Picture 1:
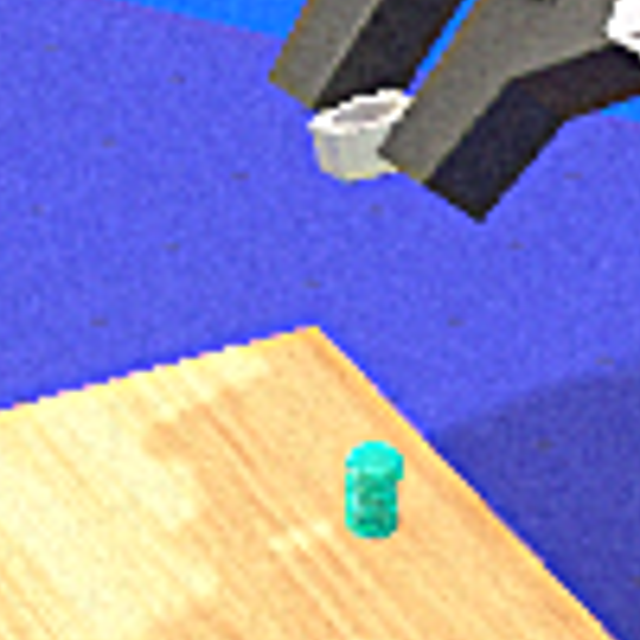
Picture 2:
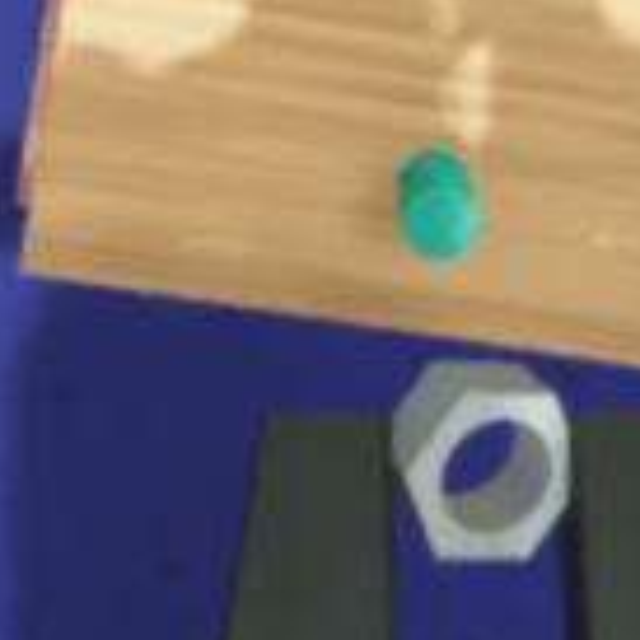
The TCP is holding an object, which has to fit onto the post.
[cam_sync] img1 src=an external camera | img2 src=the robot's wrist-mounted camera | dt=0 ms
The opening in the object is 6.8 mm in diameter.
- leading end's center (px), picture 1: [376, 161]
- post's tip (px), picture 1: [374, 456]
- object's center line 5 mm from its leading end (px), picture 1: [365, 113]
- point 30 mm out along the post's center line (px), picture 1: [383, 209]
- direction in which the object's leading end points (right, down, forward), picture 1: [0.23, 0.86, 0.46]
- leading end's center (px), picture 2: [462, 439]
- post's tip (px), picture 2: [441, 227]
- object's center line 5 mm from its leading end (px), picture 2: [495, 475]
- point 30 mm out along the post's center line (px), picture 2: [476, 420]
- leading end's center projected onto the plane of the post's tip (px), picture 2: [421, 197]
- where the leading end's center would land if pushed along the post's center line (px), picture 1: [365, 470]
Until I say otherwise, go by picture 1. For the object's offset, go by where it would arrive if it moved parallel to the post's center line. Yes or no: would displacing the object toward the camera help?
No
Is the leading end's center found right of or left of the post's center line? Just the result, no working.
left
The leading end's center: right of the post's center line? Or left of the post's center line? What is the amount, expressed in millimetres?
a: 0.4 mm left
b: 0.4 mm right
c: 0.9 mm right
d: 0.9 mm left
d
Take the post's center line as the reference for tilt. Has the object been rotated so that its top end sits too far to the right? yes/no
no
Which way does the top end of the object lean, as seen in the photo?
Left
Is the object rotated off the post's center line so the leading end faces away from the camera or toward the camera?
toward
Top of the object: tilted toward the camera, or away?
Away
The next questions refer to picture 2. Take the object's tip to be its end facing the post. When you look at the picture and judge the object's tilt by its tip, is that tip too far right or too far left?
The tip is too far left.
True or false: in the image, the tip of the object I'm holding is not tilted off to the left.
False
